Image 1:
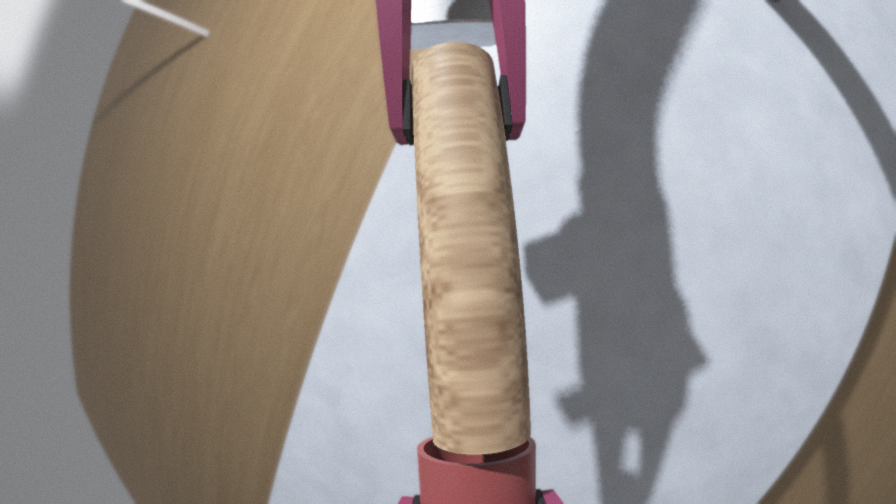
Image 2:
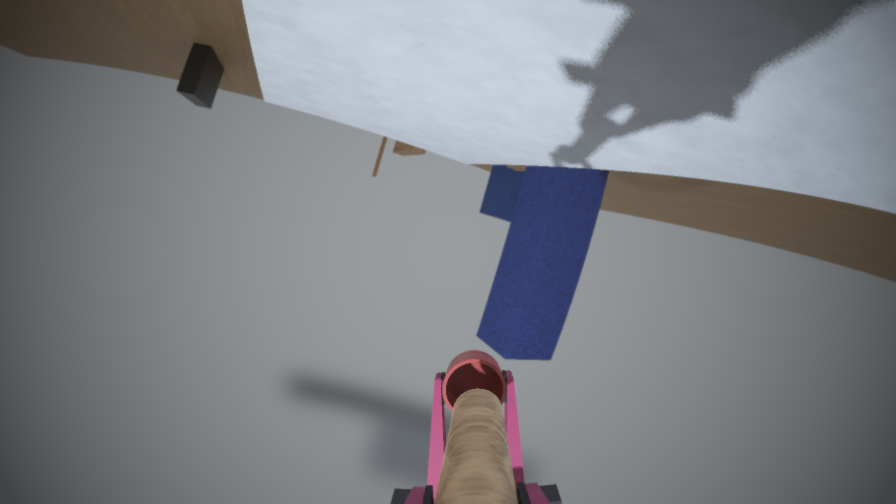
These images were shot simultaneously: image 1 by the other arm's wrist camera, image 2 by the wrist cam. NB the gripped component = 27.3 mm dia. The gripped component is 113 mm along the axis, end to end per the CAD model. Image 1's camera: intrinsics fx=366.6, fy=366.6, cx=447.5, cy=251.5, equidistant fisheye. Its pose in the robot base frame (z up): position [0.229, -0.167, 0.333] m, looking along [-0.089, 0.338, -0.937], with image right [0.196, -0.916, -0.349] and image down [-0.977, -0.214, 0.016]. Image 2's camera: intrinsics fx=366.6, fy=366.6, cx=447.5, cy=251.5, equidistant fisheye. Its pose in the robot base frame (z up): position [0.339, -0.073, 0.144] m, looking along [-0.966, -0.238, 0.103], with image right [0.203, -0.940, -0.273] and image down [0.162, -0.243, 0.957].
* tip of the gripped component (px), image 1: (481, 435)
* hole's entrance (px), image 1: (476, 445)
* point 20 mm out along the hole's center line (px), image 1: (473, 383)
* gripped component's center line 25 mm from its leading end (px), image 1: (476, 349)
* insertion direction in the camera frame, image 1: [0.04, 0.98, -0.21]
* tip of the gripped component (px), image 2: (477, 411)
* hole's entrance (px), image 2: (474, 390)
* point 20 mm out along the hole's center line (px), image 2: (474, 400)
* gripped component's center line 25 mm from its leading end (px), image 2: (477, 429)
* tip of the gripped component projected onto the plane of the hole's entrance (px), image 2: (477, 407)
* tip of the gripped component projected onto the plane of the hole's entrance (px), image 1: (482, 456)
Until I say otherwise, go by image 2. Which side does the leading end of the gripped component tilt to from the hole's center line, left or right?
right
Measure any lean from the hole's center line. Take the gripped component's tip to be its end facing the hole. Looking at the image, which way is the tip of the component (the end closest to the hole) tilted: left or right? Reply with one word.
right
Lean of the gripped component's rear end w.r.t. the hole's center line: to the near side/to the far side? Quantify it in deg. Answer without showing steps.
3° to the far side
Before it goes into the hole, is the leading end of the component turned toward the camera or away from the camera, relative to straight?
toward
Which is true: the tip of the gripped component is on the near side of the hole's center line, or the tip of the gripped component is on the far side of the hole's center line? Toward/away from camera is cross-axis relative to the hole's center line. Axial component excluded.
far side
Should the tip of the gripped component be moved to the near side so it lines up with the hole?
yes
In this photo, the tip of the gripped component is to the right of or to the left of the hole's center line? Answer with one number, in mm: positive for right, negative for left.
1.1
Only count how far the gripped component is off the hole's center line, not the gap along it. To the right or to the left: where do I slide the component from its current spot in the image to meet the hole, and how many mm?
To the left, 1.1 mm
